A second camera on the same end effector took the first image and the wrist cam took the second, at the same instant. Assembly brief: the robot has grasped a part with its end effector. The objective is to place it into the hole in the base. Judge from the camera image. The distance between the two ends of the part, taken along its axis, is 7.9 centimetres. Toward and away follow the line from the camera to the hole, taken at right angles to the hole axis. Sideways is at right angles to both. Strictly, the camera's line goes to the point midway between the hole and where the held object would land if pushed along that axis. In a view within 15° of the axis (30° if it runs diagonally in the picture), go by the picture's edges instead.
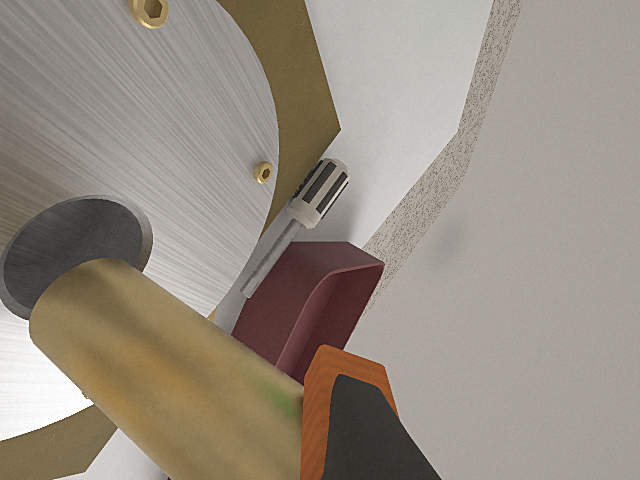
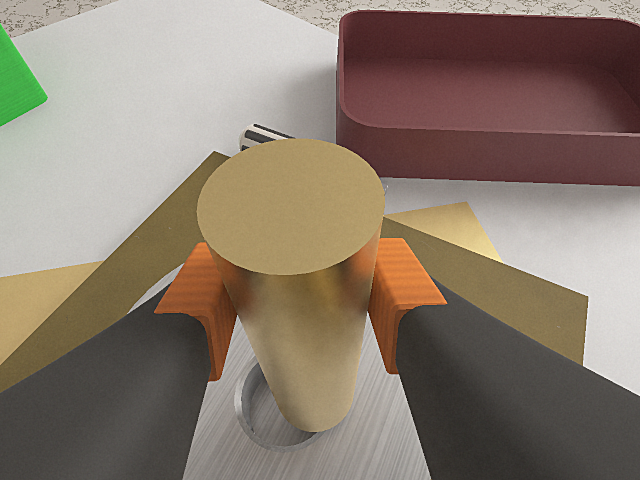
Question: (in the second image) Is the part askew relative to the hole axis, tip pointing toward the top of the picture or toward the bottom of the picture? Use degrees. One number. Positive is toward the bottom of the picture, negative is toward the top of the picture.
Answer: 3
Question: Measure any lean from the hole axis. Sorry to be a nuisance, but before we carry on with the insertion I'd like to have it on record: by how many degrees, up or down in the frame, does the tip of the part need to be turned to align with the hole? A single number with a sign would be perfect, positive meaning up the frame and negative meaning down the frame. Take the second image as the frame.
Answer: +3°
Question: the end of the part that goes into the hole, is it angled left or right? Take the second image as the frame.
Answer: right
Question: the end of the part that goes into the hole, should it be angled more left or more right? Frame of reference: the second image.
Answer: left
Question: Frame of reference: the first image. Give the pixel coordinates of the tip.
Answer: (90, 306)
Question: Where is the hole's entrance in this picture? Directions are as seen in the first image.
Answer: (86, 261)
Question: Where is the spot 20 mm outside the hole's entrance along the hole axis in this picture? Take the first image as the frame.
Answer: (142, 312)
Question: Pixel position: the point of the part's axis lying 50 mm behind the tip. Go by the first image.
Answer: (273, 457)
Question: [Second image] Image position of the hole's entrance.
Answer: (286, 393)
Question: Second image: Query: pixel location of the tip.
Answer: (314, 388)
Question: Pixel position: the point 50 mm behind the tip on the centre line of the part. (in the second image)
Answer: (304, 308)
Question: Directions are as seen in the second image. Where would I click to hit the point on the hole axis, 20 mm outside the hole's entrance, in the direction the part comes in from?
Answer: (282, 375)
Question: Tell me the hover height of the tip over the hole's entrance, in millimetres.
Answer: 4.7 mm
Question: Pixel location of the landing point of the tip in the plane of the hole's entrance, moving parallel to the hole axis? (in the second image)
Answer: (314, 392)
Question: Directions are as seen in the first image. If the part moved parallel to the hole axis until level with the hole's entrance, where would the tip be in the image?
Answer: (78, 294)
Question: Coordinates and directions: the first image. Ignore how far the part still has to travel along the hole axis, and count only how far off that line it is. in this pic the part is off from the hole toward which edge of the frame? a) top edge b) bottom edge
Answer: b
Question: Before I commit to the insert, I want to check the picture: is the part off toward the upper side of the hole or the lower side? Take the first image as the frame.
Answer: It's off toward the lower side in the picture.
